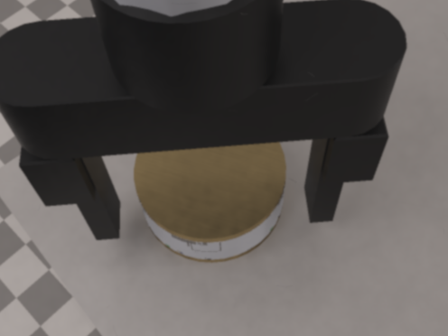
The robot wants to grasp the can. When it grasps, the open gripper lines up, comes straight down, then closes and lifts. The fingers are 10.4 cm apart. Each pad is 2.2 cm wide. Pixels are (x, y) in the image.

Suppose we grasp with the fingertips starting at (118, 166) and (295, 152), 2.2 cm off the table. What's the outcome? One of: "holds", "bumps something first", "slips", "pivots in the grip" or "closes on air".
holds
